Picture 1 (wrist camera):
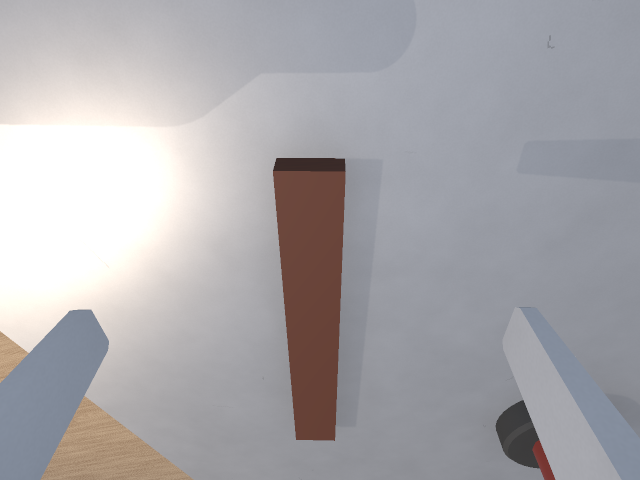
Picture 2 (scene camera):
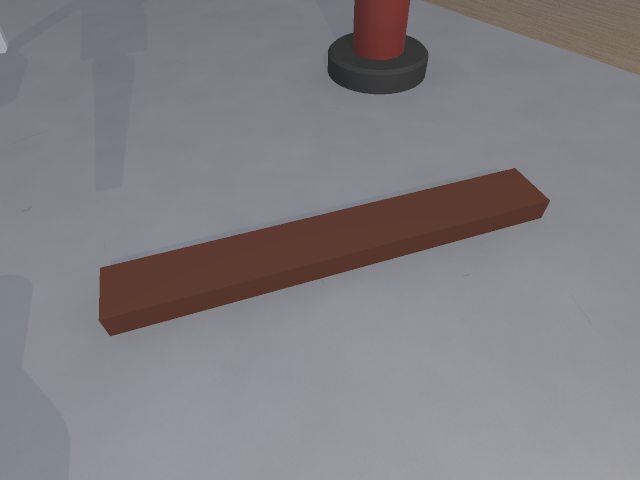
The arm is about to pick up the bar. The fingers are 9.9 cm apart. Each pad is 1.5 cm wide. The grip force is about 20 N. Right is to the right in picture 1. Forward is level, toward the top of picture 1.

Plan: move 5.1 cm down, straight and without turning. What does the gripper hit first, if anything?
Nothing

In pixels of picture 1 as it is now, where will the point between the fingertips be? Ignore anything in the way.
(309, 211)

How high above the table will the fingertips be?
5.7 cm

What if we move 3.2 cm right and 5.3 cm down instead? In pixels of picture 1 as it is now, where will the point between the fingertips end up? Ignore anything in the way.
(399, 209)

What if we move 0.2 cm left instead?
(292, 326)

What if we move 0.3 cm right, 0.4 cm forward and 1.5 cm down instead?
(314, 271)

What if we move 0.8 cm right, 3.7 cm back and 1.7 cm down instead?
(331, 359)
